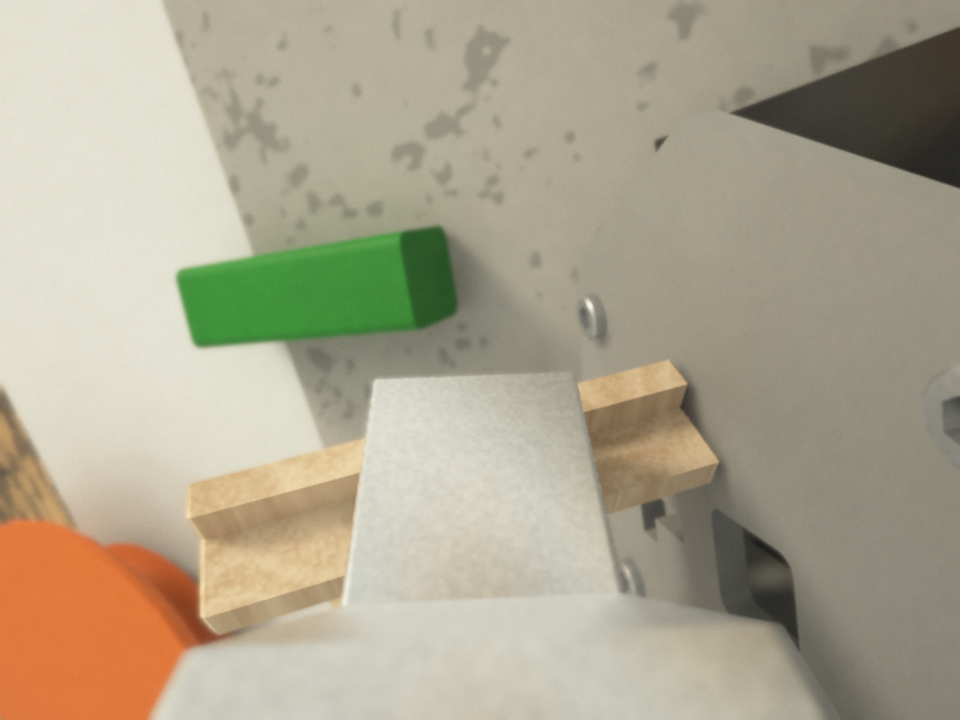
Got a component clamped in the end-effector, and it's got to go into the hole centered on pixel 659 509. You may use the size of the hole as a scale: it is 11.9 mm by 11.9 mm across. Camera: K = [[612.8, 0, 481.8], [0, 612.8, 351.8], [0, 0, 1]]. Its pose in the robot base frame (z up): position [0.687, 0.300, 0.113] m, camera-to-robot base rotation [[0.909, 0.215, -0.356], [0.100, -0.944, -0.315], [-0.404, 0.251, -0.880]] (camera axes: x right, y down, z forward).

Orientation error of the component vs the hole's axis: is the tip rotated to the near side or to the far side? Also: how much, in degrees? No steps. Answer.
far side, 2°

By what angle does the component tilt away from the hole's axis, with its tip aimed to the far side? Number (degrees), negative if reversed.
2
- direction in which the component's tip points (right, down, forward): [0.95, -0.23, 0.21]

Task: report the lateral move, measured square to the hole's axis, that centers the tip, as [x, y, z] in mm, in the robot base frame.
[-2.0, -16.3, -9.2]

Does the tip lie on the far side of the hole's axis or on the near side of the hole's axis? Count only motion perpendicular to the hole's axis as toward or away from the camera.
near side

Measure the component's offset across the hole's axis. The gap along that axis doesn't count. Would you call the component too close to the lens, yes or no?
Yes
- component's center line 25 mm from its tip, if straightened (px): (474, 485)

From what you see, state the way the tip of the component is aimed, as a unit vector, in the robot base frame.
[0.74, 0.24, -0.62]

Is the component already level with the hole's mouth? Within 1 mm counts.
yes

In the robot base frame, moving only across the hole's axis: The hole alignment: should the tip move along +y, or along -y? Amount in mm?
-y, 16 mm
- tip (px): (690, 429)

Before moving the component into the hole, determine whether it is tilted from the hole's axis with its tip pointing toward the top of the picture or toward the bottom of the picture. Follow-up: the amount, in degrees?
up, 1°
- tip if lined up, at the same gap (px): (656, 510)

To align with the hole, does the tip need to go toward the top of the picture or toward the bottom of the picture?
down

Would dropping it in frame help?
Yes

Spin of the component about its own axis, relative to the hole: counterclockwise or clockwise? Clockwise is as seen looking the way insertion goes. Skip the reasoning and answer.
clockwise

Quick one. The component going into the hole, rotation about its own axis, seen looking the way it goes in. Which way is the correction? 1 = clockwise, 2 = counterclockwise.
2
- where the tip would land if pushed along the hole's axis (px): (692, 429)

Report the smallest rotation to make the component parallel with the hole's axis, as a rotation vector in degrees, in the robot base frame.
[0, -2, 0]
